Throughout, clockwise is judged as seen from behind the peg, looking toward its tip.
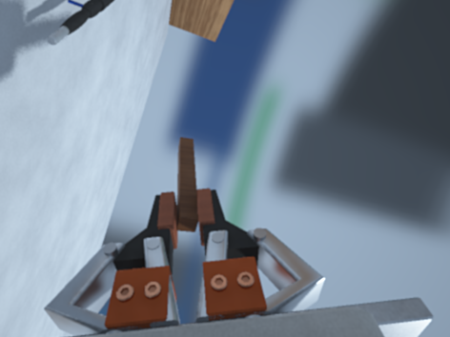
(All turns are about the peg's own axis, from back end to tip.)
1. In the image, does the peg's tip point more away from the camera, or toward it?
away
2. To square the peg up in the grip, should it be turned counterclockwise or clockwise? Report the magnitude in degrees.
counterclockwise, 15.8 degrees
